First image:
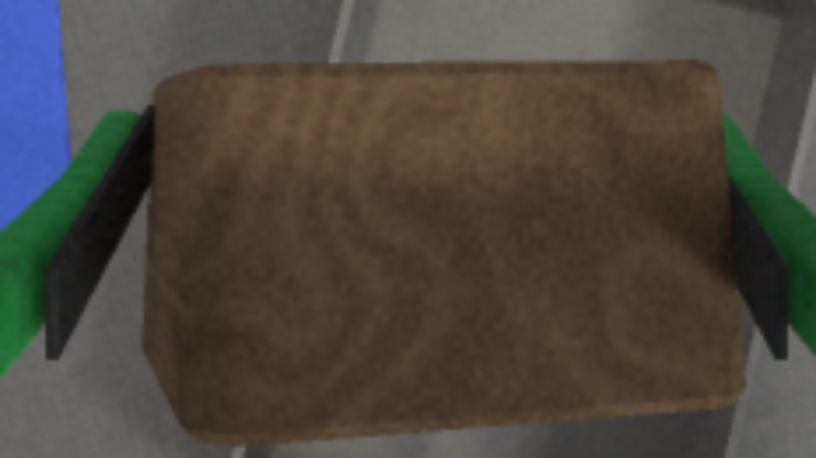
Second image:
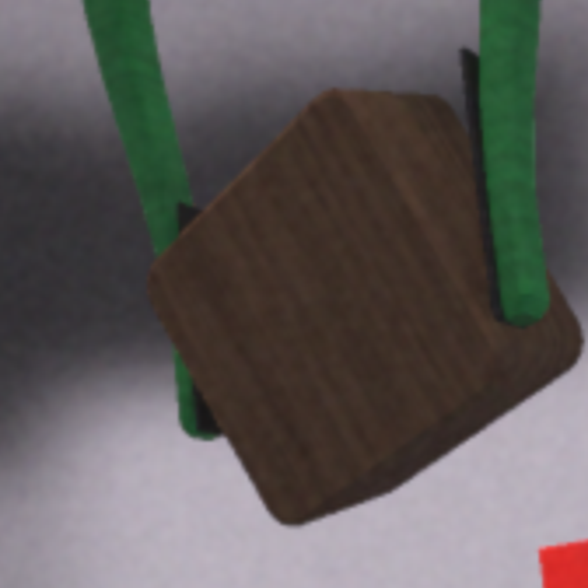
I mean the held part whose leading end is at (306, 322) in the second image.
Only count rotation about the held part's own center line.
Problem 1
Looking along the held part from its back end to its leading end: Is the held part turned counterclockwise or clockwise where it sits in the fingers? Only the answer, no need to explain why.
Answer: clockwise
